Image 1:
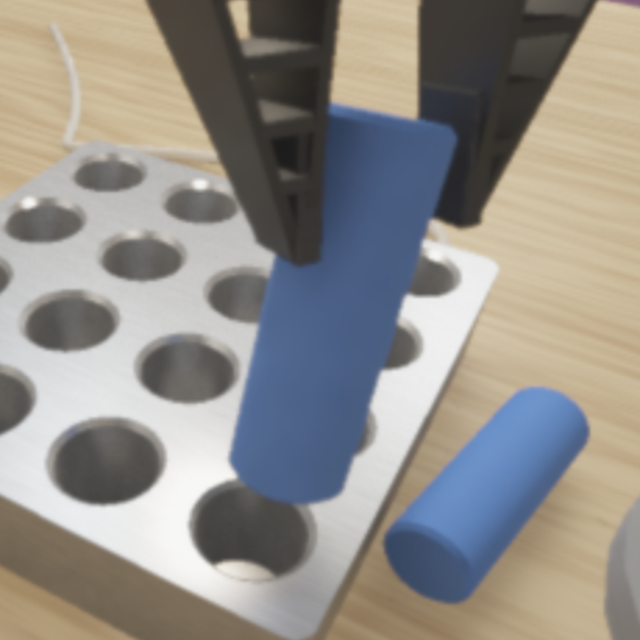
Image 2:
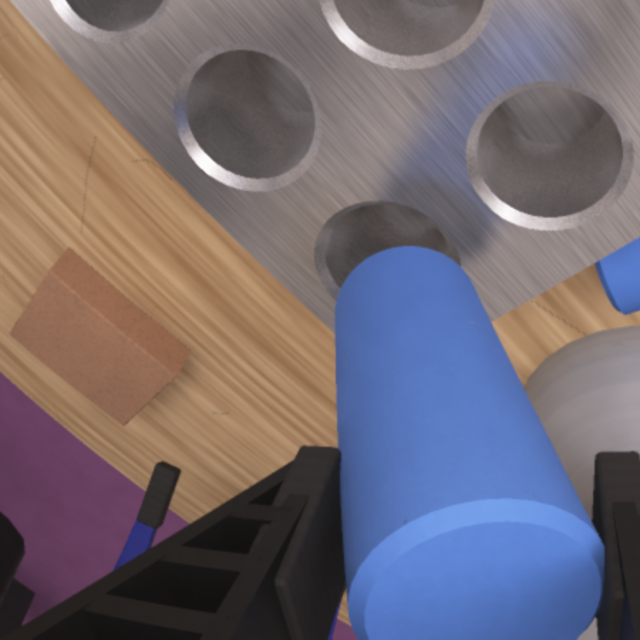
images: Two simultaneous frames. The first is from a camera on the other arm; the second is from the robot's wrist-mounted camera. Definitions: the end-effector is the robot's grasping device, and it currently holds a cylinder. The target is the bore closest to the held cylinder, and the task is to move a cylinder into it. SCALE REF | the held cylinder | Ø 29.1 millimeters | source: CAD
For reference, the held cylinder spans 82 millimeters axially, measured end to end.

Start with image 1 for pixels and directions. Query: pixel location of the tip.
(284, 475)
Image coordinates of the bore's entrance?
(252, 526)
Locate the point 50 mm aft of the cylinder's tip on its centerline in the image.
(340, 274)
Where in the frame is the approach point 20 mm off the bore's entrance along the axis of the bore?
(259, 475)
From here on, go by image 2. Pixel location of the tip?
(406, 312)
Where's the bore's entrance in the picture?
(386, 266)
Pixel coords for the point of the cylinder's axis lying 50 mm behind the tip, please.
(441, 451)
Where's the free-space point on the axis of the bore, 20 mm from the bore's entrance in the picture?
(368, 323)
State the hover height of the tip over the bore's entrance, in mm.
16.3 mm
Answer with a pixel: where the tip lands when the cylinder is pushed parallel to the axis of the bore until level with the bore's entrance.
(418, 265)
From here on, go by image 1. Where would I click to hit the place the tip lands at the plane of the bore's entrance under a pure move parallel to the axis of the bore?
(276, 516)
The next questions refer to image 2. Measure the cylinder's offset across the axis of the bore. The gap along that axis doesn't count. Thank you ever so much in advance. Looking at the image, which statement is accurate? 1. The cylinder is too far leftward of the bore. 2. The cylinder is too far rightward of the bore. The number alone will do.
2
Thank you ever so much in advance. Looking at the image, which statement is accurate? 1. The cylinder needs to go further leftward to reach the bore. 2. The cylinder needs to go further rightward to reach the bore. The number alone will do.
1
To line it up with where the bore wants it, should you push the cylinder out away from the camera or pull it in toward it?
Push out
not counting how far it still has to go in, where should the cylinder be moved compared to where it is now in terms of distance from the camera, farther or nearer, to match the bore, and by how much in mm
farther, 2.7 mm
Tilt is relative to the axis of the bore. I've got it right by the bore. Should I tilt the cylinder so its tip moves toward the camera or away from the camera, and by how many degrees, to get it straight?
Tip toward the camera, 19°
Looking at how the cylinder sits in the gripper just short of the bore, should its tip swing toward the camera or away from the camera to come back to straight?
Its tip should swing 19° toward the camera.
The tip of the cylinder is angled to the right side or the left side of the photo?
It is angled to the left side.
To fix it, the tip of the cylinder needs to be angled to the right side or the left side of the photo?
It needs to be angled to the right side.
